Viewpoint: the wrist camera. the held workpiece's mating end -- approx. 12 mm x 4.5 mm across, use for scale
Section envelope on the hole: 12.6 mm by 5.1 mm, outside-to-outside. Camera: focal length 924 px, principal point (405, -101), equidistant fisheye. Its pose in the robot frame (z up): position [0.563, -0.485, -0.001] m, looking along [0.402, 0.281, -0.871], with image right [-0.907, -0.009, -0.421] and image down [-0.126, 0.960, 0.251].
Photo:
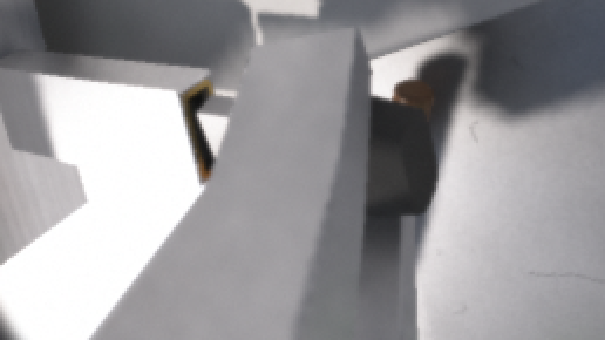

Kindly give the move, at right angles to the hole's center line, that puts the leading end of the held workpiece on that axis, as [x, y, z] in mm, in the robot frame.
[0.0, 0.0, -0.9]
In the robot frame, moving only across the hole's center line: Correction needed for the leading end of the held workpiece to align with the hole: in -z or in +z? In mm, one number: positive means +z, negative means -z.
-0.9
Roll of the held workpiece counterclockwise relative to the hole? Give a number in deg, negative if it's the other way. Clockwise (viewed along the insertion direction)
13
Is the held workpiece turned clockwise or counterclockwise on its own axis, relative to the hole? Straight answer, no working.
Counterclockwise
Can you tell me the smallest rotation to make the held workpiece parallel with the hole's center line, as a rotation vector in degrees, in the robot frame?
[0, 2, 2]
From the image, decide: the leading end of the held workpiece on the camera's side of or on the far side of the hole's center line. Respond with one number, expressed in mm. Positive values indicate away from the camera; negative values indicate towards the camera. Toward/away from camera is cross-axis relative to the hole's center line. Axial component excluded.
-0.7
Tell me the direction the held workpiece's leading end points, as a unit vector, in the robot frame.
[0.99, 0.12, 0.03]
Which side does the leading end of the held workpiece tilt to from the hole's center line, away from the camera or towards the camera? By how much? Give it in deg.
3° towards
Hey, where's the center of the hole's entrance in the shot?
(206, 129)
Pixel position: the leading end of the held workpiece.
(216, 134)
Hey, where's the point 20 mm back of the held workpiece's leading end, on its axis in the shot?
(336, 152)
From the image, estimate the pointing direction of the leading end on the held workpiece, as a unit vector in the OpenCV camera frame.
[-0.91, 0.00, 0.40]
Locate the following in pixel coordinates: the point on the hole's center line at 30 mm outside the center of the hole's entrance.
(386, 152)
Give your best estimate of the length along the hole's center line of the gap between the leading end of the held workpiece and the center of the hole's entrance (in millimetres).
2.5
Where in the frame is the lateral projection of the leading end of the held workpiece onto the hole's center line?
(219, 131)
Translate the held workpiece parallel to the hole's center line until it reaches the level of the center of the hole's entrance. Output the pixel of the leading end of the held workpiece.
(202, 132)
